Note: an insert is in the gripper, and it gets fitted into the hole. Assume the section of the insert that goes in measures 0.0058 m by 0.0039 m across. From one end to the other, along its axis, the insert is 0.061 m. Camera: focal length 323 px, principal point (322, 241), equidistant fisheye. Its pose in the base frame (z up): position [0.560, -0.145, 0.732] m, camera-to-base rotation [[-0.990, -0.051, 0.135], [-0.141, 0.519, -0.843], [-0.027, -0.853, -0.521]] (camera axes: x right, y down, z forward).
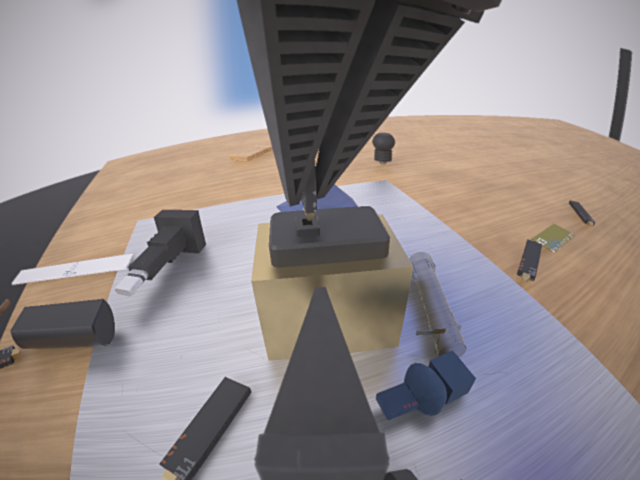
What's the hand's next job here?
Twist the insert 5° clockwise, as seen from its rear end. Shift the insert 1.0 mm left and 0.8 mm away from the camera. Then slide it straight in.
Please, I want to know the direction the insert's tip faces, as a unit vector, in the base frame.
[0.00, 0.00, -1.00]
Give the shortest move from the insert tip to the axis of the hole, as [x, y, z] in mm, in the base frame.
[1.2, -0.6, 0.0]
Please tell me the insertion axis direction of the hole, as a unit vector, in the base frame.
[0.00, 0.00, -1.00]
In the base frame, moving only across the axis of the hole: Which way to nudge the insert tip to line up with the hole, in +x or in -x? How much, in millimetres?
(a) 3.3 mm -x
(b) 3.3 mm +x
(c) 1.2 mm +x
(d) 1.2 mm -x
c
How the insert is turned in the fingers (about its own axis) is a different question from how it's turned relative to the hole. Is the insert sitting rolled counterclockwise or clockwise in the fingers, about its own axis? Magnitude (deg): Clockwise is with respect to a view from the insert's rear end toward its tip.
Can't tell exactly from this view: probably between 49° clockwise and 14° clockwise. A closer look or another angle would help.
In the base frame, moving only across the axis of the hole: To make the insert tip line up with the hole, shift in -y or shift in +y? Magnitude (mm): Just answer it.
-y, 0.6 mm
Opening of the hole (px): (307, 221)
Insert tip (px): (309, 219)
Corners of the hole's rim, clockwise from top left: (301, 218), (311, 218), (312, 224), (302, 225)
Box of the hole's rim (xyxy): [301, 218, 312, 225]
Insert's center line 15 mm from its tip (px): (307, 187)
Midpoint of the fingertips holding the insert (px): (305, 198)
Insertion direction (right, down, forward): [0.03, 0.85, 0.52]
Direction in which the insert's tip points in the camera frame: [0.03, 0.85, 0.52]
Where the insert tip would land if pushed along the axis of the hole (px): (309, 222)
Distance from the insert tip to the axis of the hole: 1.3 mm
